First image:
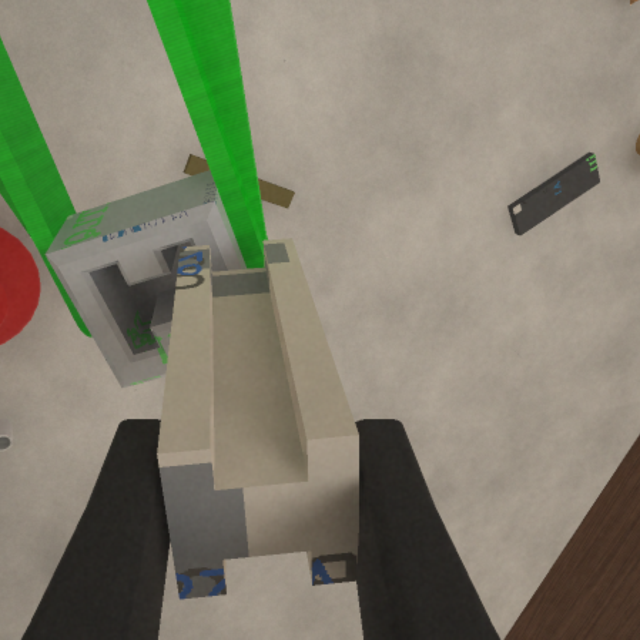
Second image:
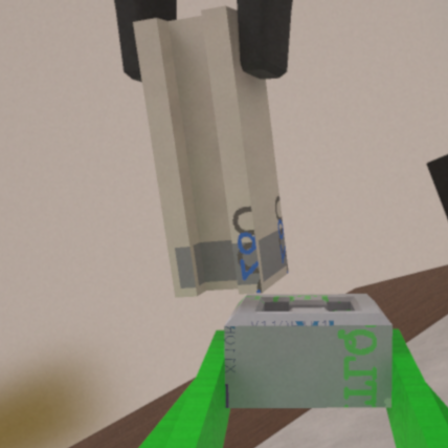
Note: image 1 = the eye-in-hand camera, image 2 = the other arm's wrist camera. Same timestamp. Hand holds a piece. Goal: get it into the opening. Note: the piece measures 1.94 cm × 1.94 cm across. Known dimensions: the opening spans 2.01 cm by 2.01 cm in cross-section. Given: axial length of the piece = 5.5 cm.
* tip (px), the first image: (240, 293)
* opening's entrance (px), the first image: (159, 303)
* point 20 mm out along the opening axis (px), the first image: (142, 370)
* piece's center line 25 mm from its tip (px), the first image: (248, 366)
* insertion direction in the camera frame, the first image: [0.00, -0.51, 0.86]
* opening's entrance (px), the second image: (308, 303)
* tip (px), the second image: (234, 284)
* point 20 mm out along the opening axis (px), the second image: (307, 212)
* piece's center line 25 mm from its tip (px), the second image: (218, 170)
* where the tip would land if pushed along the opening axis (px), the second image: (234, 303)
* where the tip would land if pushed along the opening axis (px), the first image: (241, 281)
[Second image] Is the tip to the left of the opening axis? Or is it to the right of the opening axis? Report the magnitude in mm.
16 mm left
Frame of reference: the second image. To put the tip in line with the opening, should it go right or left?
right
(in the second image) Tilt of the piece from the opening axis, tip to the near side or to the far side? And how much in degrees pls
4.8 deg to the far side
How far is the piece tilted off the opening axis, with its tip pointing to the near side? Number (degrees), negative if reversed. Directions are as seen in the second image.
-4.8
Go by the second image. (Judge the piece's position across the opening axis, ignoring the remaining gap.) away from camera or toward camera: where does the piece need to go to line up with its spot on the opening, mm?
toward camera, 1 mm
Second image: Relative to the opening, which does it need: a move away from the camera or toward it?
toward
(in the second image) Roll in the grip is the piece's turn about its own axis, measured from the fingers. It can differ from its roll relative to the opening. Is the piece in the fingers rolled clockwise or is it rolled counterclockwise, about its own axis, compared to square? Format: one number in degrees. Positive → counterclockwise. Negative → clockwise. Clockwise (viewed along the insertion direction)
3.4
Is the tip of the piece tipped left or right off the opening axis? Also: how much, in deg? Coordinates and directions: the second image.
6.3 deg right
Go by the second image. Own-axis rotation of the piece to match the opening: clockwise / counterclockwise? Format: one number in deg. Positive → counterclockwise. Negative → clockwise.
15.6
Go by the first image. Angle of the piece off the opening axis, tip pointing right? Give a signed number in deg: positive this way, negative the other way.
-2.9
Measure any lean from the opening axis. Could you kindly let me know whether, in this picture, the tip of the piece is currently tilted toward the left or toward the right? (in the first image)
The tip is tilted toward the left.
